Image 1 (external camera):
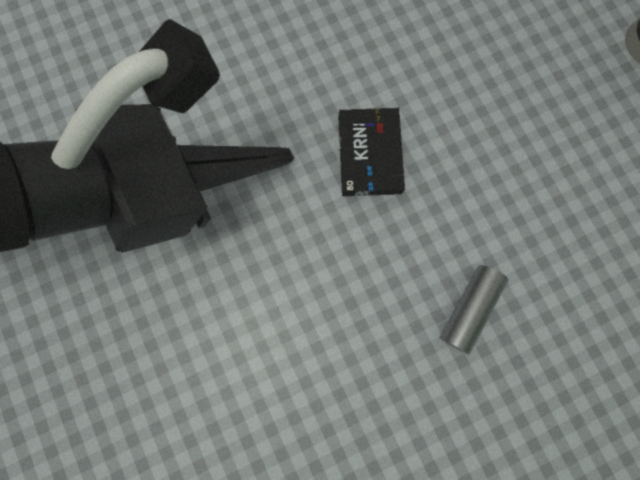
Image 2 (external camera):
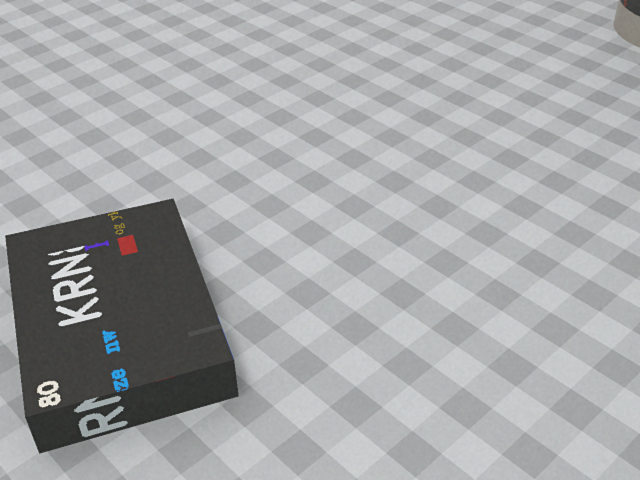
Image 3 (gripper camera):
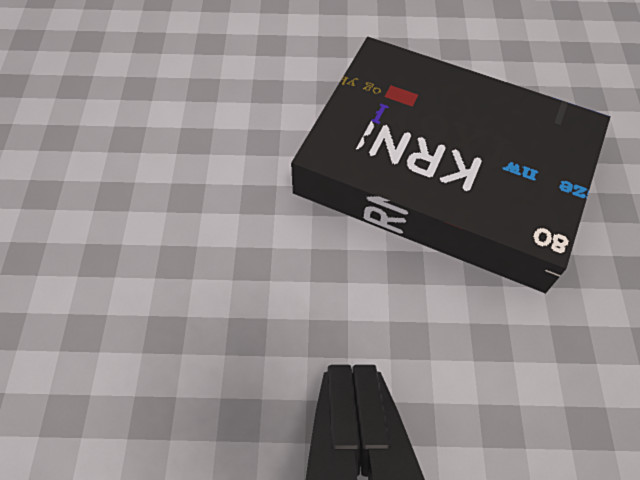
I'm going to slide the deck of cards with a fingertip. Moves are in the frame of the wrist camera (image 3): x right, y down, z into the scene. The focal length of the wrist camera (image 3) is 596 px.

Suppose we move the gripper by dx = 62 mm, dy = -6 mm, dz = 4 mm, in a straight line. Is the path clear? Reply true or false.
true

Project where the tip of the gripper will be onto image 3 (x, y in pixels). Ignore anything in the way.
(584, 351)
